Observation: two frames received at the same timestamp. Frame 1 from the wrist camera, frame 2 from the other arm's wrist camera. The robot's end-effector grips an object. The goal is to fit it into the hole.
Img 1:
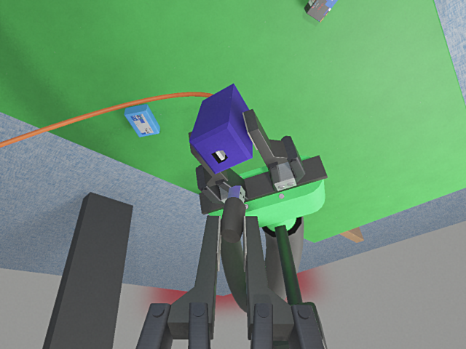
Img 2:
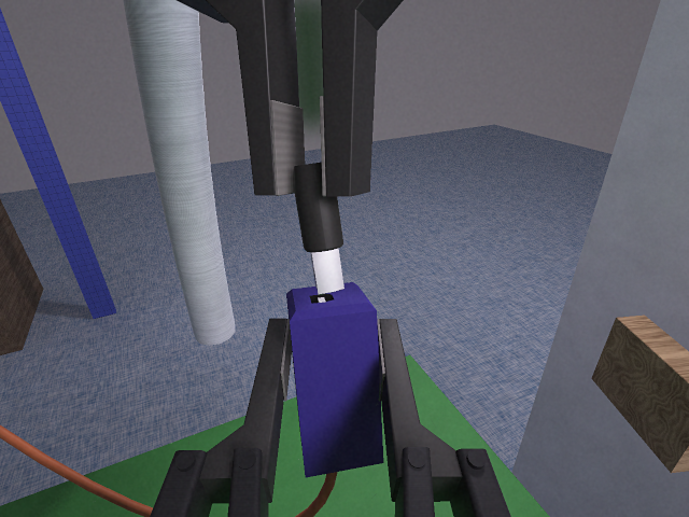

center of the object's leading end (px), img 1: [237, 190]
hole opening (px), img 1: [220, 156]
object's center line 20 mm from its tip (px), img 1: [233, 215]
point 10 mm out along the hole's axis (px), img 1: [218, 166]
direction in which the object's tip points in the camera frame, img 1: [0.12, -0.65, 0.75]
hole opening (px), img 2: [321, 298]
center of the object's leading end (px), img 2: [330, 288]
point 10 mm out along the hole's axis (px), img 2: [319, 269]
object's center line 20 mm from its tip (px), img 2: [319, 217]
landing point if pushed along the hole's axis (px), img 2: [332, 321]
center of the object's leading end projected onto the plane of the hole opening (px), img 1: [238, 179]

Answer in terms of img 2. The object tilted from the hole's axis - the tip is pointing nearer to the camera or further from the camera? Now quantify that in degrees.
1° nearer

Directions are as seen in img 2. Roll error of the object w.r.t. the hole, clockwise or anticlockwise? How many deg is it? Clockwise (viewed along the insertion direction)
1° clockwise

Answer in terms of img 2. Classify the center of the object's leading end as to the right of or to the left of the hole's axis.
right

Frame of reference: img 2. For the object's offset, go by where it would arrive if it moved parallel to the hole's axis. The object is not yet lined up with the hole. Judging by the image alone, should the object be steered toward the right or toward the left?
Toward the left

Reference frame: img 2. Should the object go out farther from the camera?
Yes

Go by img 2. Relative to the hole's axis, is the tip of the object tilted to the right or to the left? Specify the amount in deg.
4° right

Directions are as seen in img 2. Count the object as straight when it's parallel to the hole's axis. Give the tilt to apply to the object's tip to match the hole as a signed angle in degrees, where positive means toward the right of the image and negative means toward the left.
-4°
